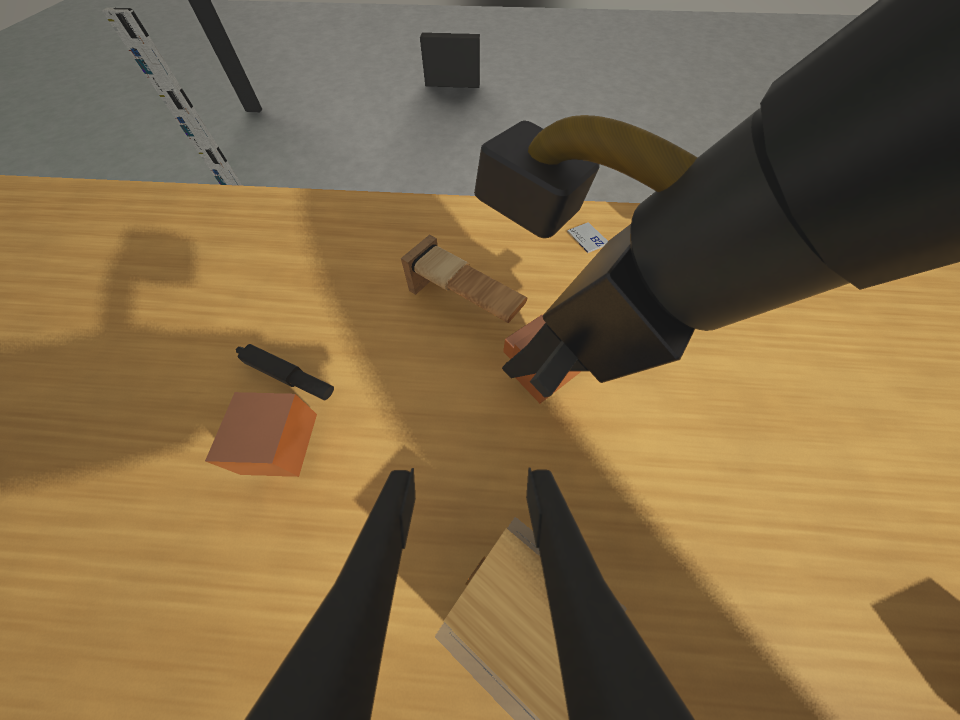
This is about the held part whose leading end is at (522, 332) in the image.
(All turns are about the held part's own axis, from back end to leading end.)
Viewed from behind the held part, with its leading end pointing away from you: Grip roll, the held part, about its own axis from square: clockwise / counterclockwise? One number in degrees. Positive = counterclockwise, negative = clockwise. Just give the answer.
5

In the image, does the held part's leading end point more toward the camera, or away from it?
Away

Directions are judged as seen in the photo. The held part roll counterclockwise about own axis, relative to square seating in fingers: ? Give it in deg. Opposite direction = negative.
5

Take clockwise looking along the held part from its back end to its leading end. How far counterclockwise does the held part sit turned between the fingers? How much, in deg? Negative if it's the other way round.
5
